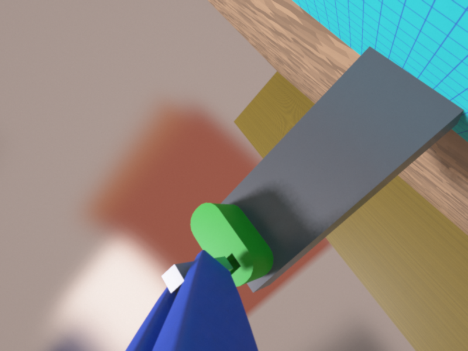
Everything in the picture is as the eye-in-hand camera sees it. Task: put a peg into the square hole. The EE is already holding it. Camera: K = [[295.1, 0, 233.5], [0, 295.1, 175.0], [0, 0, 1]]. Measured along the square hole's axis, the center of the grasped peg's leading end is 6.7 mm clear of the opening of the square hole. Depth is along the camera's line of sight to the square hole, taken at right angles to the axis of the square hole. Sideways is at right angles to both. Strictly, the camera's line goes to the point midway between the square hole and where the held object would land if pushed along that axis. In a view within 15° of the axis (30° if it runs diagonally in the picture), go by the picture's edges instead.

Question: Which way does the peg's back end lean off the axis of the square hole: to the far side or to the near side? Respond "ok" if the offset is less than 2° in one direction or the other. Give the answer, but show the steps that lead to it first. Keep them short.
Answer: If it were straight, the peg would be seen about 34° from end-on
It's seen about 27° from end-on
Its back end leans 34 - 27 = 7° to the near side, so its tip points to the far side
Final answer: near side

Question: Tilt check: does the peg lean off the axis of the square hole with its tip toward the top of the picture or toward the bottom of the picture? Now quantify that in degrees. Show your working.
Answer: Tip at (224, 266)
30 mm back along its center line: (189, 274)
If it were straight, that would be at (182, 277)
The difference has a component of 1.3 px toward the top of the picture
At about 2.63 px/mm, that's 1.3 / 2.63 = 0.5 mm
Its back end leans asin(0.5 / 30) = 1° that way, so its tip points toward the bottom of the picture
Final answer: 1° down

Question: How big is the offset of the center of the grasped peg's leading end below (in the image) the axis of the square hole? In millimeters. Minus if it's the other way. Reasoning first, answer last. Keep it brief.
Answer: Tip at (224, 266), square hole at (231, 264)
Gap along the axis ≈ 6.7 mm
Pushed straight in, it lands at (231, 264)
Its miss has a component of 0.6 px toward the bottom of the picture
Scale that way ≈ 2.06 px/mm
Offset = 0.6 / 2.06 = 0.3 mm
Final answer: 0.3
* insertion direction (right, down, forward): [0.52, 0.12, 0.85]
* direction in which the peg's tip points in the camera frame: [0.42, 0.17, 0.89]
